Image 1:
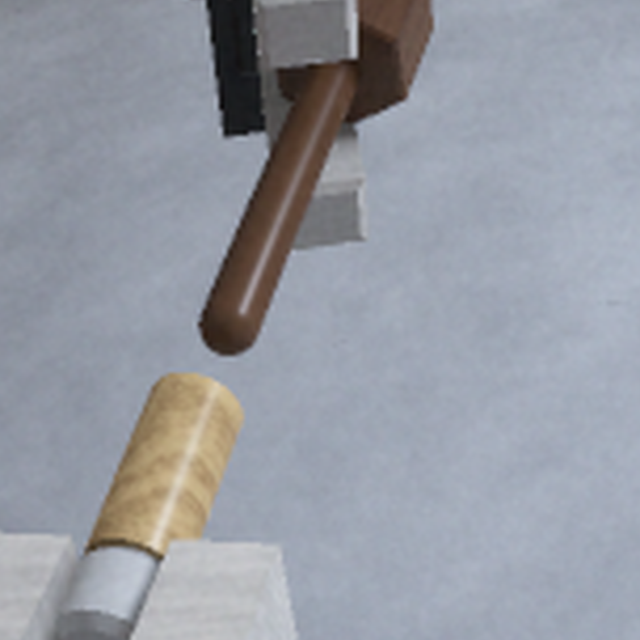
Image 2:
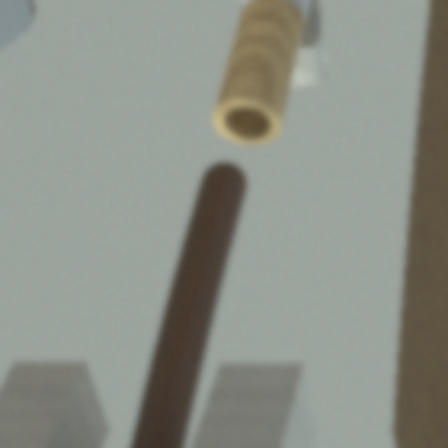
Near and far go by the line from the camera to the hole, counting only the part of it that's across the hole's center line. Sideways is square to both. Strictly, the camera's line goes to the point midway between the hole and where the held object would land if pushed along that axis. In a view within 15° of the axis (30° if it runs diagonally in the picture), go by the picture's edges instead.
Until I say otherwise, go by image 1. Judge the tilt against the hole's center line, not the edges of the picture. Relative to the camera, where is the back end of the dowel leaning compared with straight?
Toward the camera
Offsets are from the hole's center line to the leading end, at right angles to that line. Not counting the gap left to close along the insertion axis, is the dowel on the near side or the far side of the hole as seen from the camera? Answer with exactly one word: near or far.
near
